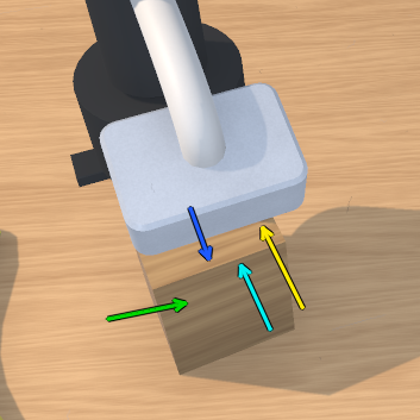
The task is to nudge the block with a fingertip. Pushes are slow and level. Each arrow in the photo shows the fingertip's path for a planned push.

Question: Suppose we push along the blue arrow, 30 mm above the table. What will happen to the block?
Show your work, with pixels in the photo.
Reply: The push goes from (190, 208) to (208, 258).
In the photo, it goes mostly down.
The center of mass is at (212, 269). Projected to the push's height, it's at (213, 274).
The push's line passes through the center of mass.
Pushing down, through the center of mass, slides it with almost no turn.
Answer: It slides along with almost no turn.
